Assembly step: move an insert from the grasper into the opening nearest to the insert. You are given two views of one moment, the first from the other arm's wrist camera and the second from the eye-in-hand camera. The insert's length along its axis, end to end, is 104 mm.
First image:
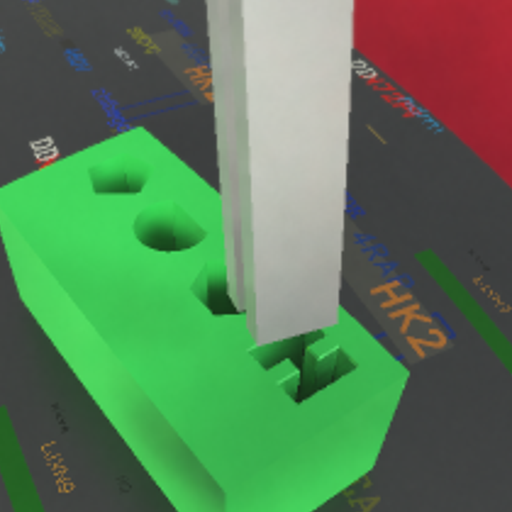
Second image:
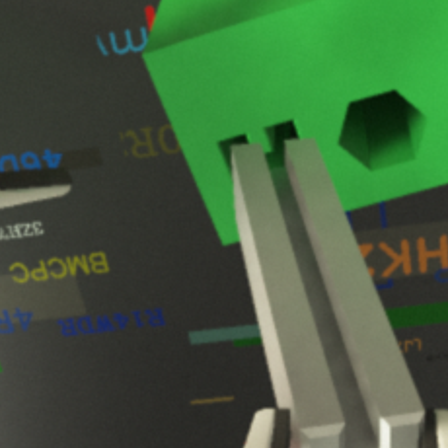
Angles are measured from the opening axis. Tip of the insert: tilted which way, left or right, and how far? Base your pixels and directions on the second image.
9° to the left
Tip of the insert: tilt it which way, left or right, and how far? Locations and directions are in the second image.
9° to the right
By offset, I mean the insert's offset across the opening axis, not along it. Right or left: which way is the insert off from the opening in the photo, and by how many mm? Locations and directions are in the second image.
Right, 2 mm
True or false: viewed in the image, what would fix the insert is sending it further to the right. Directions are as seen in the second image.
False
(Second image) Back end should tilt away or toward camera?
away
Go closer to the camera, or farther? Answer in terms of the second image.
Farther.
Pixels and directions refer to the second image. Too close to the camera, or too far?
Too close.
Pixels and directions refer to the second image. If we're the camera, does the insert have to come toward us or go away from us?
away from us
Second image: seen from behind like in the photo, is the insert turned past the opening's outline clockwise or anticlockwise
clockwise
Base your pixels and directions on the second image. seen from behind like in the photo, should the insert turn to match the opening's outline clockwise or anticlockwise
anticlockwise
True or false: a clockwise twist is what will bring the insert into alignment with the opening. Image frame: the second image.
False
